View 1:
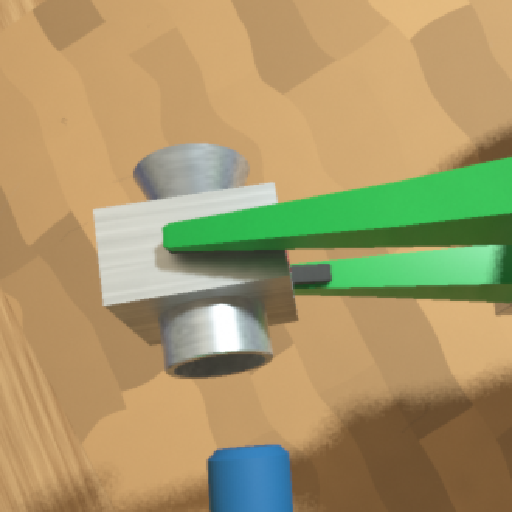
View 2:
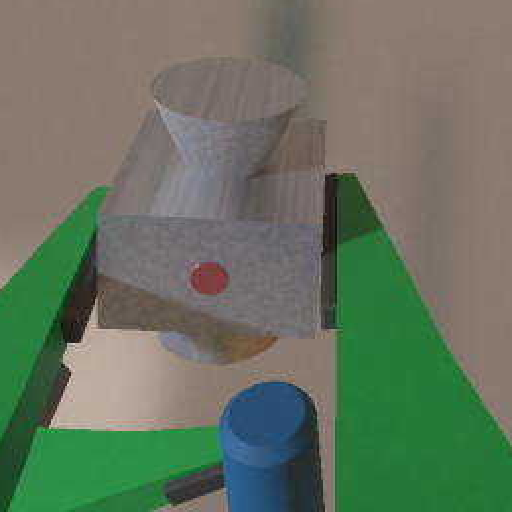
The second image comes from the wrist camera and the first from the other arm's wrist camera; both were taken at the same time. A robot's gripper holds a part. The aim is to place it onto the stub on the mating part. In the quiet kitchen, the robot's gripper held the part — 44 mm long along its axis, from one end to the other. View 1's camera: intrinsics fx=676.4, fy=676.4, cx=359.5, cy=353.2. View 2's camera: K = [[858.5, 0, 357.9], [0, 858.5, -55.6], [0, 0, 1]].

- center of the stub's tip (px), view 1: (247, 447)
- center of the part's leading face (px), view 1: (220, 365)
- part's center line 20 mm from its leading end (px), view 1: (207, 275)
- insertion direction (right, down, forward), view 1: [0.08, 0.99, -0.09]
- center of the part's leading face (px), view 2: (219, 320)
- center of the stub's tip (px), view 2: (267, 412)
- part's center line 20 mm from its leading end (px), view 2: (223, 217)
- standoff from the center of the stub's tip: 17.3 mm
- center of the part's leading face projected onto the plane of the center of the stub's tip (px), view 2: (229, 397)
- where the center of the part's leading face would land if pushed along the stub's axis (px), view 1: (225, 450)
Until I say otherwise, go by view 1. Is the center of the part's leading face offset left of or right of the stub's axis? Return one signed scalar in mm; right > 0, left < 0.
-4.6
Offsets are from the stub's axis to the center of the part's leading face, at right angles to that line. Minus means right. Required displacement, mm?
-4.6 mm
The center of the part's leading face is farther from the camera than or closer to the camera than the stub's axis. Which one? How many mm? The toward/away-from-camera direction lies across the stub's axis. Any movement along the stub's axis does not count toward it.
6.5 mm closer
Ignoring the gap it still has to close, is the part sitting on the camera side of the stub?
Yes
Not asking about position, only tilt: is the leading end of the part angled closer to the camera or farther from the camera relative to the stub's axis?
closer
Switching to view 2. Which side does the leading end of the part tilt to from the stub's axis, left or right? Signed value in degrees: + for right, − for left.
-8.0
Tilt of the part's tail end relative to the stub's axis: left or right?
right
